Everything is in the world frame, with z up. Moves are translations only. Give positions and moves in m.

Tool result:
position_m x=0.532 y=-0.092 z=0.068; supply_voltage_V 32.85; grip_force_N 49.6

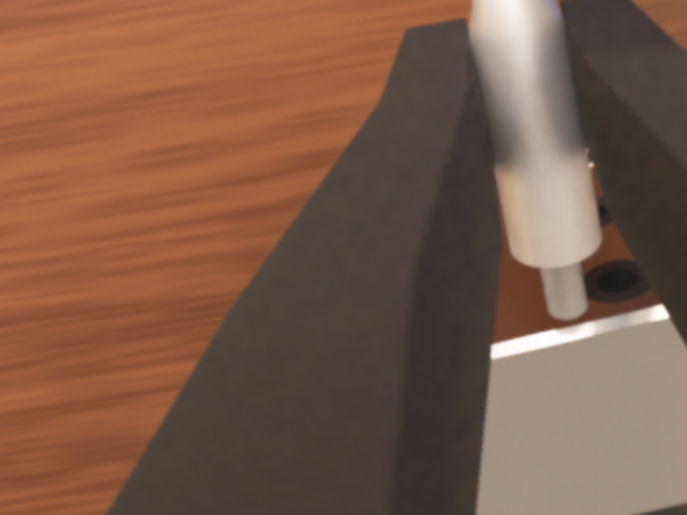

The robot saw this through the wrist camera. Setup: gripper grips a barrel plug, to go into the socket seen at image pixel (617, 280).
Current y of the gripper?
-0.092 m

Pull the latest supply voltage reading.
32.85 V
